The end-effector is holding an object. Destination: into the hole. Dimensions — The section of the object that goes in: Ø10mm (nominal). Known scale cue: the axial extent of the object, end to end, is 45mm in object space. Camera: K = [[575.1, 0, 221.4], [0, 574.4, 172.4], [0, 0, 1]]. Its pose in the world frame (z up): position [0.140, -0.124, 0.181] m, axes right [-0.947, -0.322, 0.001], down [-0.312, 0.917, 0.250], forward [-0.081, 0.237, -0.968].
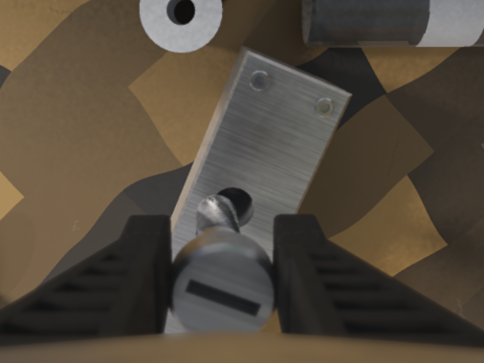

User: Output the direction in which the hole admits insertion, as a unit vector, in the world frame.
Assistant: [0.00, 0.00, -1.00]

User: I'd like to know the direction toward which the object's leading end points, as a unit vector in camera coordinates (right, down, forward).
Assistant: [-0.04, -0.25, 0.97]

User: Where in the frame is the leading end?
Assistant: (216, 213)

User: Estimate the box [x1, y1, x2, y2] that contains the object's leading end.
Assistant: [196, 194, 235, 232]

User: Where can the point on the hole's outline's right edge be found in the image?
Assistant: (254, 207)

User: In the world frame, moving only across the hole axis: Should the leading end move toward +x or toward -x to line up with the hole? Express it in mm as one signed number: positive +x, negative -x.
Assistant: -4

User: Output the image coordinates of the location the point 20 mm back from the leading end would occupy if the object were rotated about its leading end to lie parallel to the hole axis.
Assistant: (215, 244)

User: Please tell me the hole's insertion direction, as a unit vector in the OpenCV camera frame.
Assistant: [0.00, -0.25, 0.97]

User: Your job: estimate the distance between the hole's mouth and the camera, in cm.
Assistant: 15.0 cm

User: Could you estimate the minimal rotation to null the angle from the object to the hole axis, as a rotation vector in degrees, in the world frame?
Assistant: [-1, 2, 0]

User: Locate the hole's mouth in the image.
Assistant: (232, 208)

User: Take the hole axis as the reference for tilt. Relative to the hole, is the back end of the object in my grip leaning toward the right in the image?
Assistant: Yes

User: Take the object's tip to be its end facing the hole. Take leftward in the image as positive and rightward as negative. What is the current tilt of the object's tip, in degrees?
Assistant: 2°

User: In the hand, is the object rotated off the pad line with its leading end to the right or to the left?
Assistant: Left

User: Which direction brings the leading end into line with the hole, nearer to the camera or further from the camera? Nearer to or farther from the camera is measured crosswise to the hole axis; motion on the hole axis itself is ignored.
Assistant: Further

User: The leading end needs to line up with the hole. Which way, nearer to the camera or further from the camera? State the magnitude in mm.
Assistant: Further, 2 mm

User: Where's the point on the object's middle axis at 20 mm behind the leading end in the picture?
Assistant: (218, 243)

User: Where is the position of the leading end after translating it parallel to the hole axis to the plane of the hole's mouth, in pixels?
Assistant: (216, 202)
